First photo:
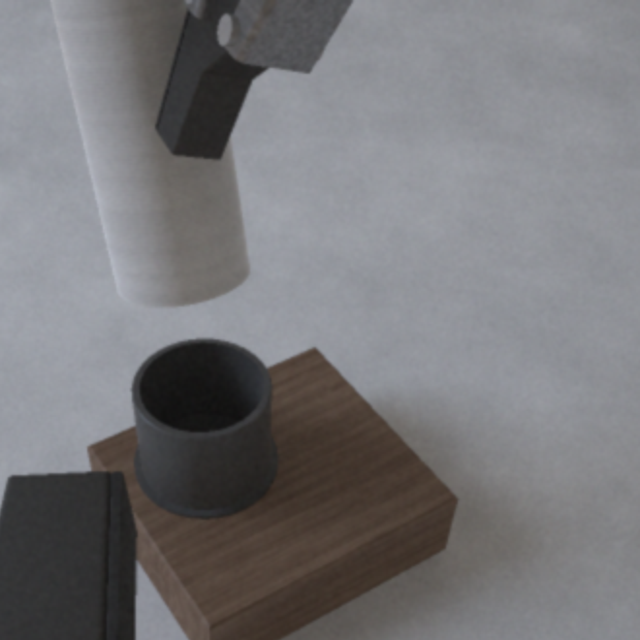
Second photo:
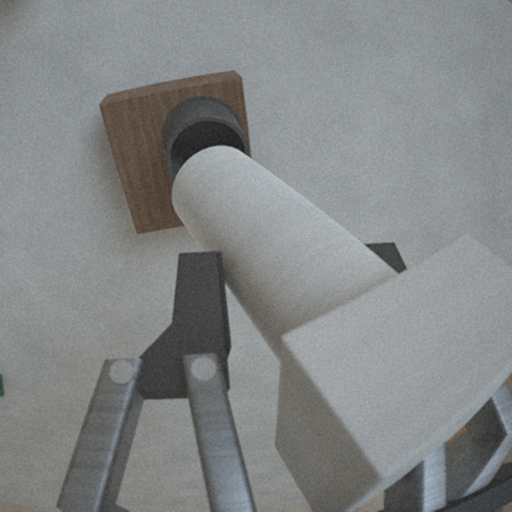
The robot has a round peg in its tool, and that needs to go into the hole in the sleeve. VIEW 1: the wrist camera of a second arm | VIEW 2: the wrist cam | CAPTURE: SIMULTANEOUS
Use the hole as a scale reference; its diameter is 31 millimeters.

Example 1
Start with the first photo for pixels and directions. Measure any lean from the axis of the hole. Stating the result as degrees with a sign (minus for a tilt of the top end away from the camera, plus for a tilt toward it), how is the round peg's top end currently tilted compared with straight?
-17°
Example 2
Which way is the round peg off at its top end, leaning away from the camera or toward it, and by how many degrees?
Away from the camera, 17°
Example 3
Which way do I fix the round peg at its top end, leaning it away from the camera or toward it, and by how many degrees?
Toward the camera, 17°
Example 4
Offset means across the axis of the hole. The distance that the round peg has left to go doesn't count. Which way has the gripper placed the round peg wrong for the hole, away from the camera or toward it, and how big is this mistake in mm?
Toward the camera, 1.5 mm.
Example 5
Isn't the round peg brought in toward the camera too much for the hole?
Yes
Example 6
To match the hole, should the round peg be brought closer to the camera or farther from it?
Farther
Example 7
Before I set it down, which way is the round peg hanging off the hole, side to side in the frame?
Left
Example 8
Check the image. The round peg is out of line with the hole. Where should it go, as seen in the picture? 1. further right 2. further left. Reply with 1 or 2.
1
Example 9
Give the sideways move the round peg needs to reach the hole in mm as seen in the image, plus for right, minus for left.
+2.4 mm
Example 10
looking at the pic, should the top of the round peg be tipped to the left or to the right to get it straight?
right
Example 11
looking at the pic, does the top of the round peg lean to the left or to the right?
left
